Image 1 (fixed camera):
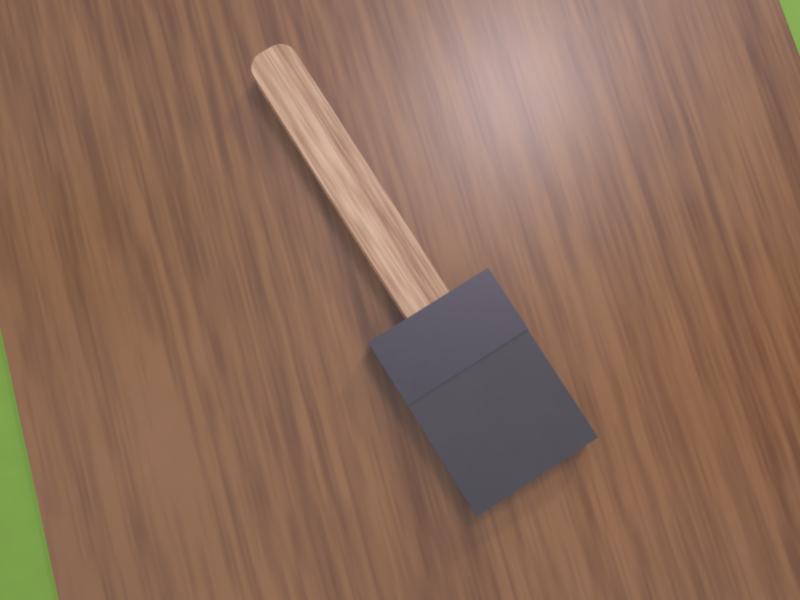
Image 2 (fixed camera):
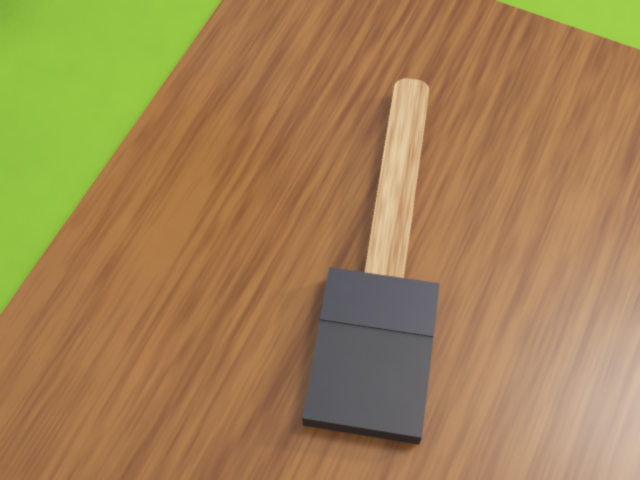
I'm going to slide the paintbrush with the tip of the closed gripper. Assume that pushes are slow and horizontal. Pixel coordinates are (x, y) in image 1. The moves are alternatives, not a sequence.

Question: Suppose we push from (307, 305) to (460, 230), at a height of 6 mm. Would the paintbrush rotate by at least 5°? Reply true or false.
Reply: true

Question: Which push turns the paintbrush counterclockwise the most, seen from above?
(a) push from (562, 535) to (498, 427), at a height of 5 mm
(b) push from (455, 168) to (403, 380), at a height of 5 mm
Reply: (b)

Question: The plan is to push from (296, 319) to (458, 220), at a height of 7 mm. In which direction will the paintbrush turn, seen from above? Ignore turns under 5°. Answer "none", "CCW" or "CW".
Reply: CW

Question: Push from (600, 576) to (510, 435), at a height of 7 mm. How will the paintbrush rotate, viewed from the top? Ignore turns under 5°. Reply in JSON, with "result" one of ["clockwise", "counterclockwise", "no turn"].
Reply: {"result": "no turn"}

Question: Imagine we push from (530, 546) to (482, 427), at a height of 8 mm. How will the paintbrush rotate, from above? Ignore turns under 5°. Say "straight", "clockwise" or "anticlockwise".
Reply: straight

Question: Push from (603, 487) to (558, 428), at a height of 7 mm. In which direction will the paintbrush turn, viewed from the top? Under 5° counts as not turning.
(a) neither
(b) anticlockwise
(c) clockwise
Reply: a

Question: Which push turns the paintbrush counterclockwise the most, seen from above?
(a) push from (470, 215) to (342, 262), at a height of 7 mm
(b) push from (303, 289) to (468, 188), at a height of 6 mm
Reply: (a)

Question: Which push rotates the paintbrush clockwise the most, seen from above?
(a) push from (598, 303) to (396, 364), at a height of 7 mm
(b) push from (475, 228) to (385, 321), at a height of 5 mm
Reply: (a)
